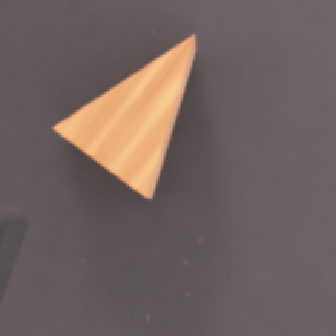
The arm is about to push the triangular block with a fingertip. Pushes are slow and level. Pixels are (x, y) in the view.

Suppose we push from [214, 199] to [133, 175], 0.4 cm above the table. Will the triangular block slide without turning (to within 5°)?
No
